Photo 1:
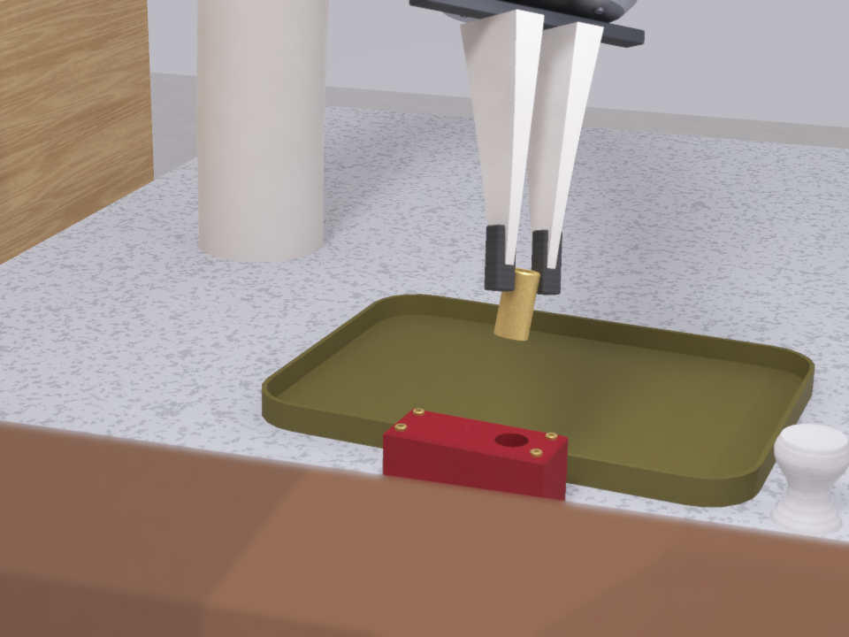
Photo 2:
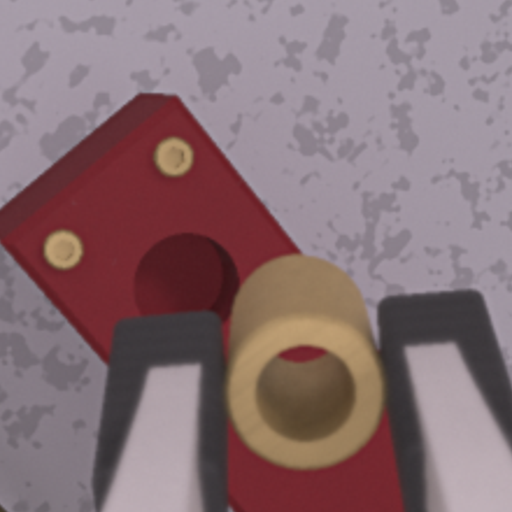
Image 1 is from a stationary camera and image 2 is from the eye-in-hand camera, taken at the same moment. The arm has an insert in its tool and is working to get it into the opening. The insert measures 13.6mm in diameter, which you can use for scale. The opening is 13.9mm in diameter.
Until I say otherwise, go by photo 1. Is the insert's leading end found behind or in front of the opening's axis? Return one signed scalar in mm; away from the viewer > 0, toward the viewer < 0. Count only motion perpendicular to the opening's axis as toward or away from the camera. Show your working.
Photo 1: tip at [510, 336], opening at [511, 440]
Photo 2: tip at [299, 321], opening at [187, 286]
Let g be the gap along the axis, d the offset away from photo 1's camera, and s the offset to the right in photo 1
s ≈ -1.8 mm
In photo 1 it looks 40.8 mm out along the axis: 0.92 g + 0.4 d = 40.8
In photo 2 it looks -3.9 mm across the axis (down is positive): 0.99 d + 0.11 s = -3.9
Solving: g = 46.0 mm, d = -3.7 mm
Answer: -3.7

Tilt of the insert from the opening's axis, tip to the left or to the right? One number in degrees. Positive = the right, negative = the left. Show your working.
Tip at [510, 336]
20 mm back along its center line: [520, 286]
If it were straight, that would be at [512, 287]
The difference has a component of 7.7 px to the right
At about 2.56 px/mm, that's 7.7 / 2.56 = 3.0 mm
Its tail end leans asin(3.0 / 20) = 9° that way, so its tip points to the left
Answer: -9

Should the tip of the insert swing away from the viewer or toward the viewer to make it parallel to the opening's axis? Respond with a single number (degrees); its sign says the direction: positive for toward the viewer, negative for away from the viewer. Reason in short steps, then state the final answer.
If it were straight, the insert would be seen about 70° from end-on
It's seen about 81° from end-on
Its tail end leans 81 - 70 = 11° away from the viewer, so its tip points toward the viewer
Answer: -11

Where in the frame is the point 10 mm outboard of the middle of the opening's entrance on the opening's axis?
[512, 417]

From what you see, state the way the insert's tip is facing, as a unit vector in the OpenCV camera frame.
[-0.18, 0.97, 0.16]

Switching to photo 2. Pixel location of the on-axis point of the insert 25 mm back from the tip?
[305, 389]

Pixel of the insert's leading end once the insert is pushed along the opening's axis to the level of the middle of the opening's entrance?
[213, 268]

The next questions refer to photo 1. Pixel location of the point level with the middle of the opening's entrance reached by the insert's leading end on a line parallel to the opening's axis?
[506, 443]

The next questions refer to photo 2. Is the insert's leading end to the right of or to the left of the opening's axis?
right

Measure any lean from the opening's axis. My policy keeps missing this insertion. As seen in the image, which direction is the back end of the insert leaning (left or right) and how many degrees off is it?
Left, 13 degrees
